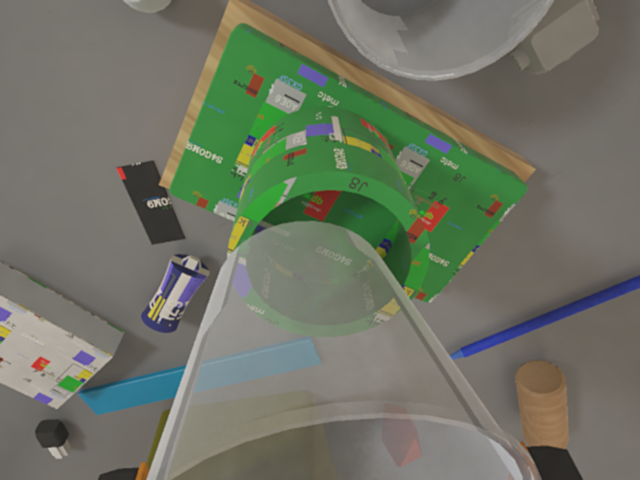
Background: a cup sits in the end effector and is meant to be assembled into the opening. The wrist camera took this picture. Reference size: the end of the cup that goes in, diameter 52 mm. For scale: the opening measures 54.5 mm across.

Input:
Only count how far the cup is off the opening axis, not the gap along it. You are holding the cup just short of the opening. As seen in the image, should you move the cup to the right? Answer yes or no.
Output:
Yes
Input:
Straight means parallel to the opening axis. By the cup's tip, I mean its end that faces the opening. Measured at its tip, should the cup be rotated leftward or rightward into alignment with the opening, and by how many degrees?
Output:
Rightward, 5°
